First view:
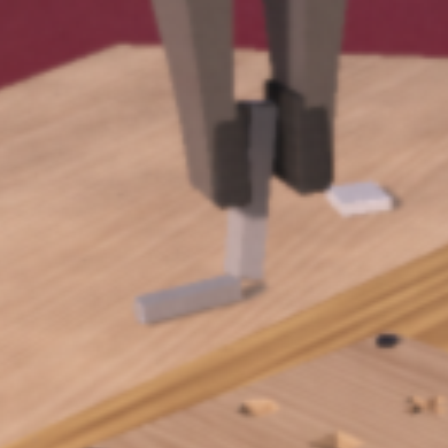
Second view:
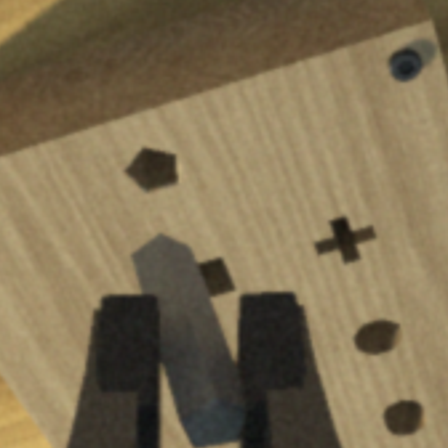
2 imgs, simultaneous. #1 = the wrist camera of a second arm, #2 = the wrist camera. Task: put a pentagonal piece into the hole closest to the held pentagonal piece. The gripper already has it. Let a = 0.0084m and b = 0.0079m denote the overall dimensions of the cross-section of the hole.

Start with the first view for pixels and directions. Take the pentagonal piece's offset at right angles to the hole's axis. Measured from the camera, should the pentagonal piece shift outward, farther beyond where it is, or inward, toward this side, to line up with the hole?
Inward
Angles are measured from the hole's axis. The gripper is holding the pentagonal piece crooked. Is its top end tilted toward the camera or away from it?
away
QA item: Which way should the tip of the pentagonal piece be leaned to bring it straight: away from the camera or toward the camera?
The tip should be leaned 8° away from the camera.
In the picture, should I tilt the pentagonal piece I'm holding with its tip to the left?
No
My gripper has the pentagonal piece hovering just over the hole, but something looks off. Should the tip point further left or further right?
Further right.
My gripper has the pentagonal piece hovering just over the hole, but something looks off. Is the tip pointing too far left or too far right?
Too far left.
